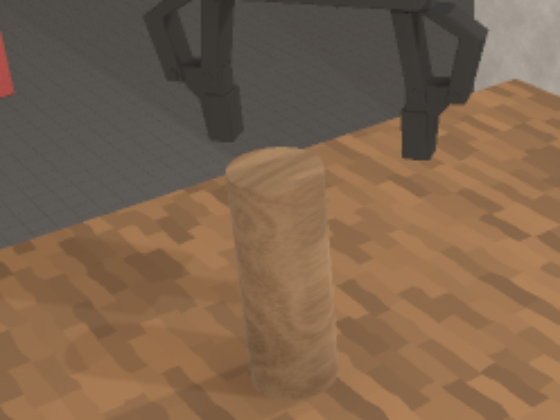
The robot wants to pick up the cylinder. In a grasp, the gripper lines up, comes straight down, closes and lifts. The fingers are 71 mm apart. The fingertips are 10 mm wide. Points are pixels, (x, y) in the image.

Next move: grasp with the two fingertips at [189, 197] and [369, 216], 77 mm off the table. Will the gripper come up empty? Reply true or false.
false
